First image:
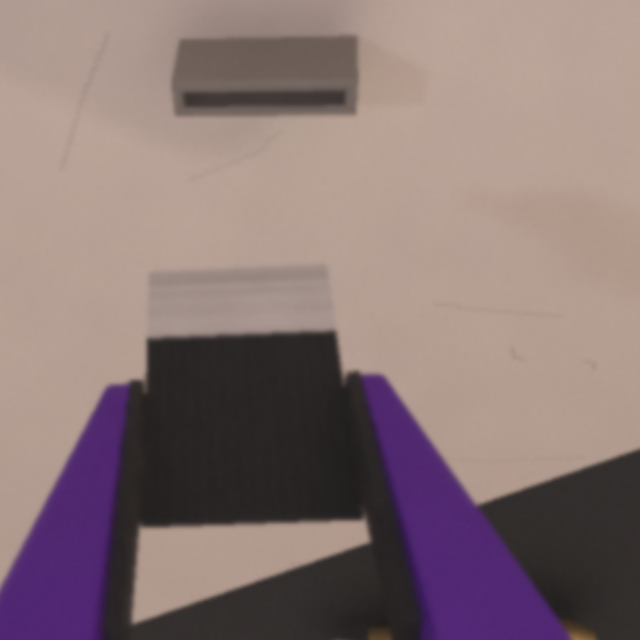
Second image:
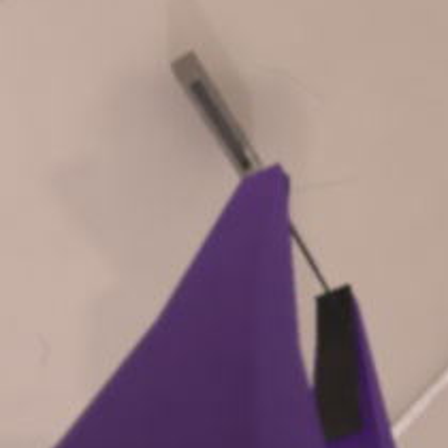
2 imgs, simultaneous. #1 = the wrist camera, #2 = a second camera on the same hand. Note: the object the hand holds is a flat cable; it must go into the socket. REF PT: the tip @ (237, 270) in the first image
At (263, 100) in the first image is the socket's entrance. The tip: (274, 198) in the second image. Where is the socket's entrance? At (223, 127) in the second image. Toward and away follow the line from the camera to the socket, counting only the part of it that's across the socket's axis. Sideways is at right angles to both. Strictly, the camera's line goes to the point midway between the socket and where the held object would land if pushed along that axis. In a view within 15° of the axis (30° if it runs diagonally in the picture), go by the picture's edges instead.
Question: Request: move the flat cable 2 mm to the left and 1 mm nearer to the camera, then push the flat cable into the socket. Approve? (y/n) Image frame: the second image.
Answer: No. Tilt the flat cable's tail end 6° further from the camera, pivoting on its tip. Then make that move, and push it straight in.
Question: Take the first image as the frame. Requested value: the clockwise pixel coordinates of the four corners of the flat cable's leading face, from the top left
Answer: (148, 271), (326, 263), (326, 269), (149, 277)
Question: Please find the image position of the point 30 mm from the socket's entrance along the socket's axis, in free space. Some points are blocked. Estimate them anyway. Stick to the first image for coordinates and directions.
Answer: (251, 253)
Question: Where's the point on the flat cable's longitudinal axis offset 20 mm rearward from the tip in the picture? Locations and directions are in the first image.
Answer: (245, 410)
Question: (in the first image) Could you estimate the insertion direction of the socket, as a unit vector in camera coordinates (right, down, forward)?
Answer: [0.09, -0.77, 0.63]
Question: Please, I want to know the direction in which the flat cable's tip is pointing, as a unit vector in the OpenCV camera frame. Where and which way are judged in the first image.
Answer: [-0.01, -0.77, 0.63]
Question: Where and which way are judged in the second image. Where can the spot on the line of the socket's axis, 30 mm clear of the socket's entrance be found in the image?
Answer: (259, 195)
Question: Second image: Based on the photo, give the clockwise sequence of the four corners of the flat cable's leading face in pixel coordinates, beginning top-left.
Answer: (243, 150), (248, 147), (303, 242), (299, 244)
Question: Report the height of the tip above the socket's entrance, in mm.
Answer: 31
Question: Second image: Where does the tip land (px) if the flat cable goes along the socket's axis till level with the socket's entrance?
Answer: (235, 128)
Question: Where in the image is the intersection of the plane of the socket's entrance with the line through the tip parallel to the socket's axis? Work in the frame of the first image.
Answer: (252, 113)
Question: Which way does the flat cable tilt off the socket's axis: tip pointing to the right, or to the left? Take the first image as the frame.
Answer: Left
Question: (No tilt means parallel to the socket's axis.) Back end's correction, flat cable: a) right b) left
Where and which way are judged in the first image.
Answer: b
